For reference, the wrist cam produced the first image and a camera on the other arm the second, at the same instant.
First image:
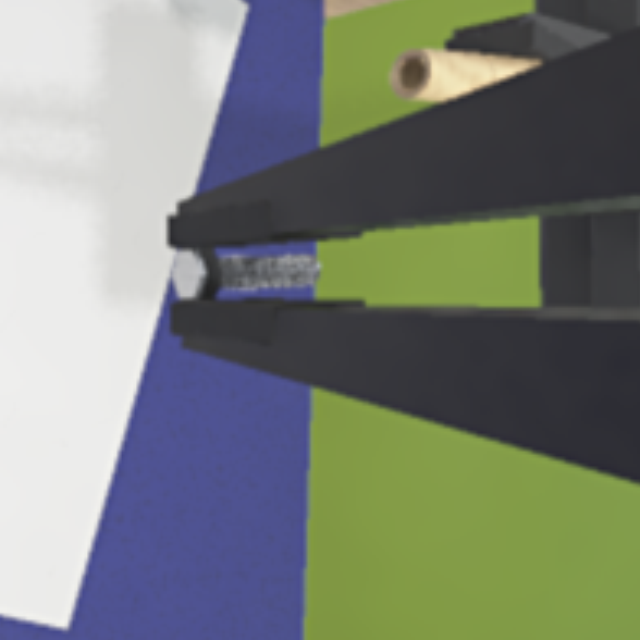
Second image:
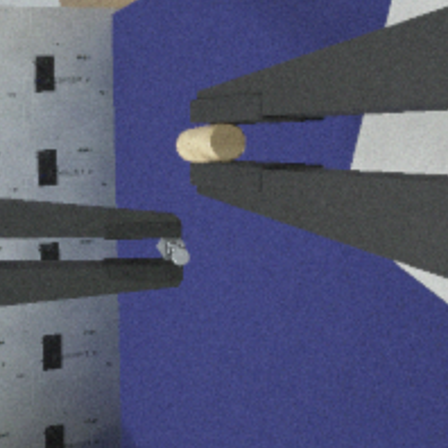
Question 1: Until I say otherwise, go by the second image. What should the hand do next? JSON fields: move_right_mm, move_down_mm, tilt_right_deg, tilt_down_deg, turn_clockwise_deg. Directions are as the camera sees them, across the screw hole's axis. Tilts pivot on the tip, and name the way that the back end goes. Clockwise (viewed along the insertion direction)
{"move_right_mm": -1.8, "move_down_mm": -38.3, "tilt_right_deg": -3, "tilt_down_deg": 0, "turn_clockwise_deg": 0}
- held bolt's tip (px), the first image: (310, 270)
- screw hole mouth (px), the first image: (410, 73)
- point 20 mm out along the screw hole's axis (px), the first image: (333, 67)
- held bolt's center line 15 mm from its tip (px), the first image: (243, 272)
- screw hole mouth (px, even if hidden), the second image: (192, 145)
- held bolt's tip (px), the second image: (181, 257)
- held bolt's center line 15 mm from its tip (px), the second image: (174, 250)
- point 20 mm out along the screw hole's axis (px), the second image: (179, 146)
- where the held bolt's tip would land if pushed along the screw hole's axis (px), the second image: (199, 271)
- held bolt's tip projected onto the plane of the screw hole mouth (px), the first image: (410, 266)
